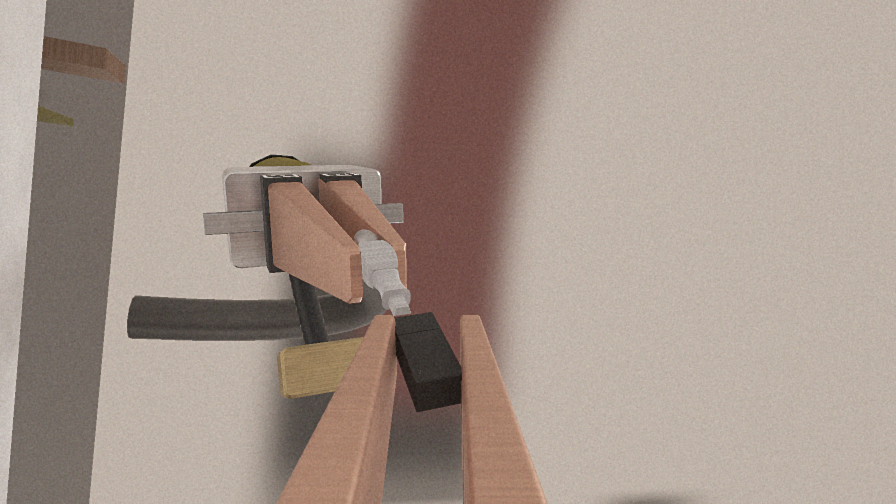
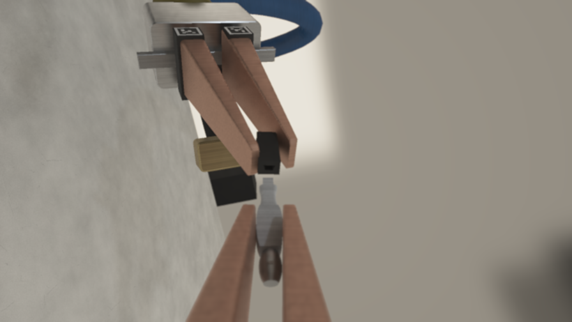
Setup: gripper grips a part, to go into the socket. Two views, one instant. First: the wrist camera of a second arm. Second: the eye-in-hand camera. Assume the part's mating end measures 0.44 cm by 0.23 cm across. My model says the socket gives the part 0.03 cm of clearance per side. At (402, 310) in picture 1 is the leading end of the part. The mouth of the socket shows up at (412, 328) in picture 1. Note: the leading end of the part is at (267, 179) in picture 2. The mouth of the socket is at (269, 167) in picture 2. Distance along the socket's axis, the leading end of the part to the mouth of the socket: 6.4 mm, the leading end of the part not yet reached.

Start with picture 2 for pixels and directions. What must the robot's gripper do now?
Tilt the part's tail end 2° to the right, pivoting on its leading end. Twist it 2° clockwise, as seen from its tail end. Move the part 1.0 mm to the right and 1.1 mm nearer to the camera. Then push it straight in.
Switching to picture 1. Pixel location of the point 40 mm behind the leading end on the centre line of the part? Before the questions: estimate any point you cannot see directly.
(369, 246)
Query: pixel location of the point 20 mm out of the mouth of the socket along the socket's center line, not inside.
(394, 288)
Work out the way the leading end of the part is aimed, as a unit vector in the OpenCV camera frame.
[0.33, 0.40, -0.86]
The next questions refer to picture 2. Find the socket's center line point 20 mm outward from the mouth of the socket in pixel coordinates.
(272, 199)
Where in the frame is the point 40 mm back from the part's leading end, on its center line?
(270, 257)
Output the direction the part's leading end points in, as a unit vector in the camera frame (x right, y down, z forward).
[-0.06, -0.60, 0.80]
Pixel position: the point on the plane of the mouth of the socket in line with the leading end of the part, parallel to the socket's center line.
(266, 170)
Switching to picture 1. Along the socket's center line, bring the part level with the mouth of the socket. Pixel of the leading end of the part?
(408, 324)
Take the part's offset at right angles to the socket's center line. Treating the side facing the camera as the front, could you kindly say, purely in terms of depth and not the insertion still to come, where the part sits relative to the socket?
In front of it
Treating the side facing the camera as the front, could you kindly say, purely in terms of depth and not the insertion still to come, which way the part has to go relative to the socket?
Toward the back
